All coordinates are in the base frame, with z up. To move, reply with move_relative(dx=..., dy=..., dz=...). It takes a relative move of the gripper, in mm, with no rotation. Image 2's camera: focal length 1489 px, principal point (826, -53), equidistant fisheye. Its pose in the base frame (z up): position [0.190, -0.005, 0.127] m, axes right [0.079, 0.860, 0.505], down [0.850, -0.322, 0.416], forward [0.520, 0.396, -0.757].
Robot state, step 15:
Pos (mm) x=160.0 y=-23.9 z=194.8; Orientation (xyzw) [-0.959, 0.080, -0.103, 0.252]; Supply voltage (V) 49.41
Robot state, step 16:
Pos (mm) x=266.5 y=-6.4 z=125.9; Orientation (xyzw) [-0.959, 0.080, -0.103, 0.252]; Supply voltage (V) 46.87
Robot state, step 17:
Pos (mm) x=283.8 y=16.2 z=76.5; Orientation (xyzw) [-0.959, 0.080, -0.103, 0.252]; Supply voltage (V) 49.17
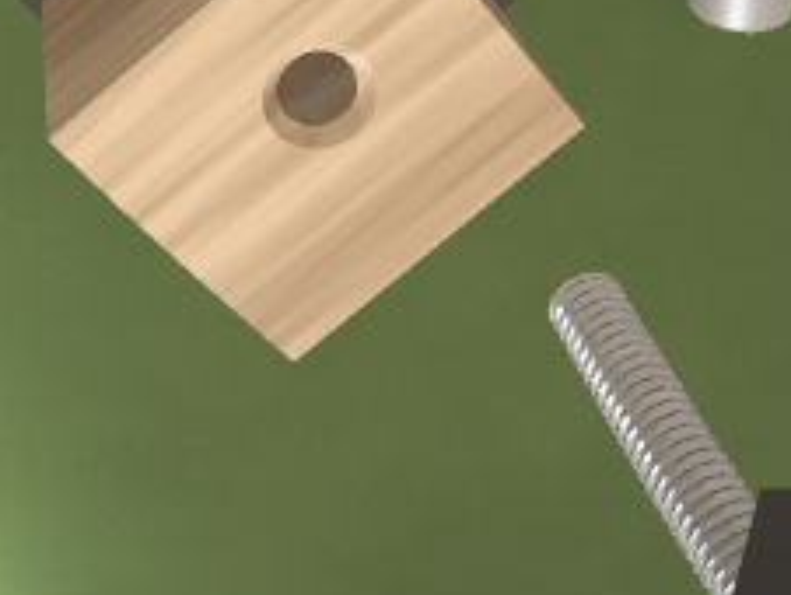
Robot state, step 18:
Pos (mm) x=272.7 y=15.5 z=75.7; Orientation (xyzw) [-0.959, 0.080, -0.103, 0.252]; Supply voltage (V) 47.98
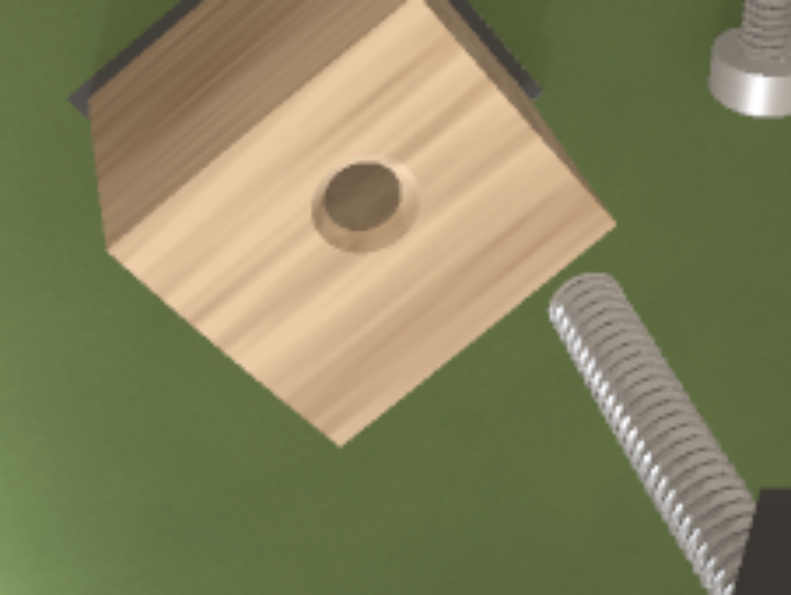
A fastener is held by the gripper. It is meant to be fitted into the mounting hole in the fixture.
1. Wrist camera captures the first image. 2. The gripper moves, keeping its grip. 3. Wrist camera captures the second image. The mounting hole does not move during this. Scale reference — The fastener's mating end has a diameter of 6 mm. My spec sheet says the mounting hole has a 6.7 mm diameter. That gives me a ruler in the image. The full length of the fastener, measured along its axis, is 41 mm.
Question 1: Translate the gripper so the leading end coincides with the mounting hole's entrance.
move_relative(dx=-1.2, dy=-11.6, dz=-18.9)

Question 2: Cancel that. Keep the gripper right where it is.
move_relative(dx=0.0, dy=0.0, dz=0.0)
